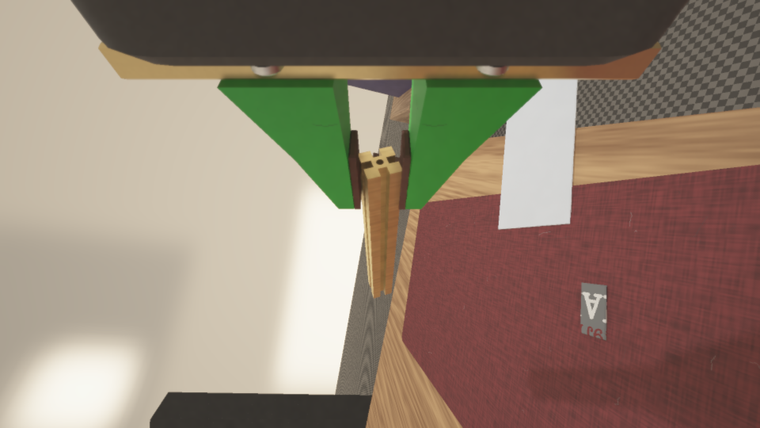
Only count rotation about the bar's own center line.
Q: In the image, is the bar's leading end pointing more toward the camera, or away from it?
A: Away
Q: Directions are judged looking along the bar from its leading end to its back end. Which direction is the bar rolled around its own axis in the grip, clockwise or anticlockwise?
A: Clockwise
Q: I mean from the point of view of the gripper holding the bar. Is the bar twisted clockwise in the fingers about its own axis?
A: No
